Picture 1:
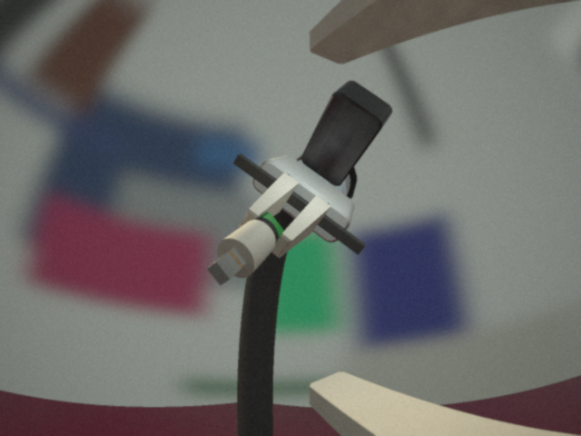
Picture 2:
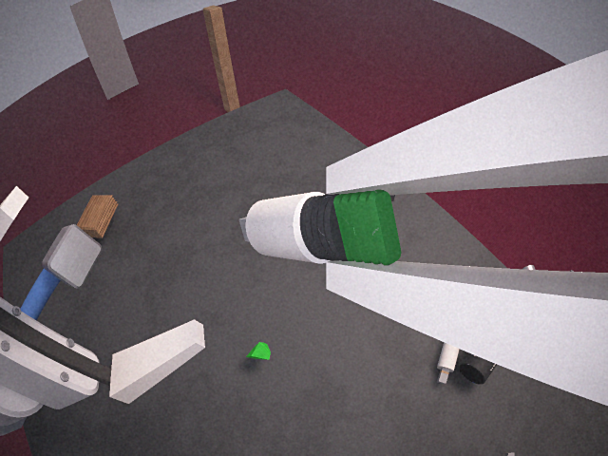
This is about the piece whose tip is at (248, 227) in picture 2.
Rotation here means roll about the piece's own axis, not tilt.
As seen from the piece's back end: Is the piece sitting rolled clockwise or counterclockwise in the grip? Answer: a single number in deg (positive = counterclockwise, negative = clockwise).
18
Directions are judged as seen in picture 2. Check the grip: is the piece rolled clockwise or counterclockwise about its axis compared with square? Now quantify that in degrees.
counterclockwise, 18 degrees
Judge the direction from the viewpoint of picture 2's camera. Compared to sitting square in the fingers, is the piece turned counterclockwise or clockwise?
counterclockwise
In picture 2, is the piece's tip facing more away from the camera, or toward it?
away
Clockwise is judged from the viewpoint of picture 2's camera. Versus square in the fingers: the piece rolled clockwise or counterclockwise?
counterclockwise
